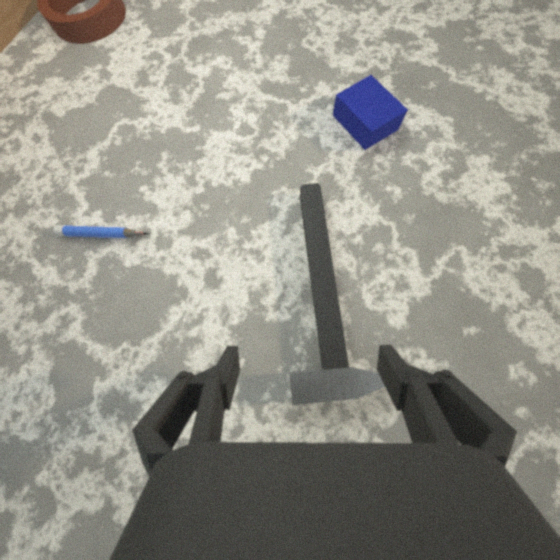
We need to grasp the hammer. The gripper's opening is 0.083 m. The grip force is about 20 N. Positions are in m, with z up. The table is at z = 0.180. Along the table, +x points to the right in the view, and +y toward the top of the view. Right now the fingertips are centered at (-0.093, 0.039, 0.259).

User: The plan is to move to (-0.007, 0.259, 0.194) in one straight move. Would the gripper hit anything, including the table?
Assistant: No

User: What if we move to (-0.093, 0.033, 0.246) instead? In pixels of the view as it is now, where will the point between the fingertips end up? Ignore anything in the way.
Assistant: (306, 367)

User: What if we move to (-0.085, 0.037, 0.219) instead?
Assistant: (315, 359)

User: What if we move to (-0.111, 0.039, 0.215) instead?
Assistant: (280, 355)

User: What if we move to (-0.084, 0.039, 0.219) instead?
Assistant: (316, 356)

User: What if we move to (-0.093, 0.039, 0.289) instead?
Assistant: (311, 359)

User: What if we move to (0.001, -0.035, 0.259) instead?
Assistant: (496, 510)

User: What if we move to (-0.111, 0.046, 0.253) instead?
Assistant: (277, 345)

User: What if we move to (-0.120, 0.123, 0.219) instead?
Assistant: (269, 252)
